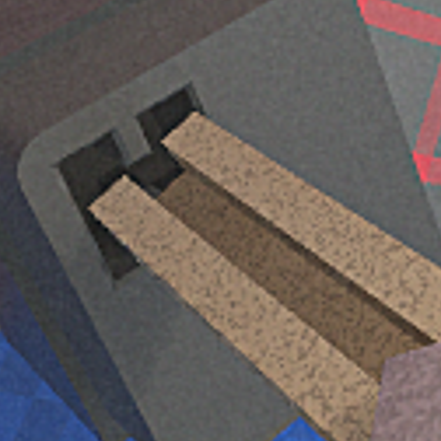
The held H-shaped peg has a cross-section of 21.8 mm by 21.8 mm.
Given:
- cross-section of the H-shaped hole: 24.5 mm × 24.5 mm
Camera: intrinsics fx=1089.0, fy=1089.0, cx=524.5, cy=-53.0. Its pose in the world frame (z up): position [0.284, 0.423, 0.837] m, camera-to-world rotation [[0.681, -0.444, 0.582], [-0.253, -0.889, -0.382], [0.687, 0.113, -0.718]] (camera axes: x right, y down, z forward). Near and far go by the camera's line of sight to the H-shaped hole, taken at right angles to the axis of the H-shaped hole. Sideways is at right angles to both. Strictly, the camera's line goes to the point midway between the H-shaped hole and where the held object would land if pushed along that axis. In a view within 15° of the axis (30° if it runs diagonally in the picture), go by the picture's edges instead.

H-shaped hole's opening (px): (153, 185)
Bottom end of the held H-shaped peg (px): (180, 200)
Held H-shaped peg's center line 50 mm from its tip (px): (343, 330)
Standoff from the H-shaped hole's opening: 9.8 mm
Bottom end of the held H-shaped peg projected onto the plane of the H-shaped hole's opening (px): (154, 185)
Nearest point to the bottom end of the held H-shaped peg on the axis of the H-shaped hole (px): (179, 201)
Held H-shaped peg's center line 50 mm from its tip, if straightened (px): (352, 305)
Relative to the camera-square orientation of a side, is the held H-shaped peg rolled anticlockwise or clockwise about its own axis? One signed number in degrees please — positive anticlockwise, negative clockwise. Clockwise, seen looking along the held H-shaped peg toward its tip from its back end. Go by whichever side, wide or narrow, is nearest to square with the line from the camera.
-8
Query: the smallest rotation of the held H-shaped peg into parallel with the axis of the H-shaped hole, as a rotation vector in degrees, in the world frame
[-3, 3, 0]
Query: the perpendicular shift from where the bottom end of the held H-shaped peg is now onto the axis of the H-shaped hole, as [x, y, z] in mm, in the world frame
[-0.1, 0.0, 0.0]
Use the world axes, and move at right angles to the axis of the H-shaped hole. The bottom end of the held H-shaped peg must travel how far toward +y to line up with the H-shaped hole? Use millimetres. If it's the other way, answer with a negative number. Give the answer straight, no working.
0.0
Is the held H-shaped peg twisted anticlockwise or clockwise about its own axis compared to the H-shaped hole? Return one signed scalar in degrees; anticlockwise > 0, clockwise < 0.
+14
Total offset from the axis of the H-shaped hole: 0.1 mm
